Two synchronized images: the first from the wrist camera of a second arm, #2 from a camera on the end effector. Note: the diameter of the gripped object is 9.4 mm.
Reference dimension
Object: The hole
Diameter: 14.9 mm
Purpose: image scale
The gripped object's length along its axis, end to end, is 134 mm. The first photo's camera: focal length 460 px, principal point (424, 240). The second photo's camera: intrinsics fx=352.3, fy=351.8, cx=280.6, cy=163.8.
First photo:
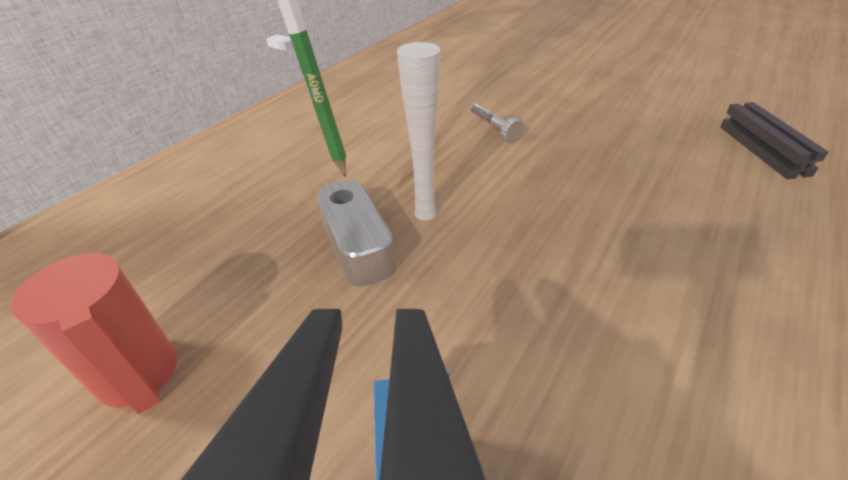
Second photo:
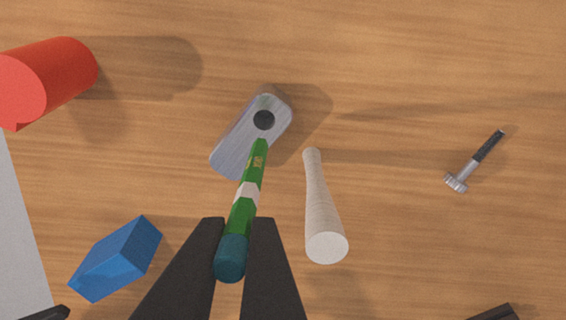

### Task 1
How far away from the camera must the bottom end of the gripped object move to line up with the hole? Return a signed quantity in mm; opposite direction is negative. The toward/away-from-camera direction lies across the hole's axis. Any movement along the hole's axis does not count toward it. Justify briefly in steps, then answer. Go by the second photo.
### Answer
The second photo: leading end at (262, 138), hole at (264, 120)
The first photo: leading end at (345, 176), hole at (341, 196)
Let g be the gap along the axis, d the offset away from the second photo's camera, and s the offset to the right in the second photo
s ≈ 0.1 mm
In the second photo it looks 11.8 mm out along the axis: 0.36 g + 0.93 d = 11.8
In the first photo it looks 10.9 mm out along the axis: 0.81 g - 0.44 d + 0.38 s = 10.9
Solving: g = 16.8 mm, d = 6.2 mm
Final answer: -6.2

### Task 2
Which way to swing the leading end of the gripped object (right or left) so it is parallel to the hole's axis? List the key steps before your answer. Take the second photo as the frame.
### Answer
Leading end at (262, 138)
50 mm back along its center line: (255, 165)
If it were straight, that would be at (257, 179)
The difference has a component of 3.8 px left
At about 2.0 px/mm, that's 3.8 / 2.0 = 1.9 mm
Its back end leans asin(1.9 / 50) = 2° that way, so its leading end points right
Final answer: left

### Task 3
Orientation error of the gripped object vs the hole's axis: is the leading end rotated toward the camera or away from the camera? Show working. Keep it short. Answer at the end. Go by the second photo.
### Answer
Leading end at (262, 138)
50 mm back along its center line: (255, 165)
If it were straight, that would be at (257, 179)
The difference has a component of 12.6 px toward the camera
At about 1.73 px/mm, that's 12.6 / 1.73 = 7.3 mm
Its back end leans asin(7.3 / 50) = 8° that way, so its leading end points away from the camera
Final answer: away
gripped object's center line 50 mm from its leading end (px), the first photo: (317, 93)
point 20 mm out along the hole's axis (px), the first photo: (336, 169)
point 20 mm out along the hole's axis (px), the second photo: (262, 132)
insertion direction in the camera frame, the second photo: [0.00, -0.47, 0.88]
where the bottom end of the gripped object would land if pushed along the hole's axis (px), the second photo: (263, 128)
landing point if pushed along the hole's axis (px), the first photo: (349, 200)
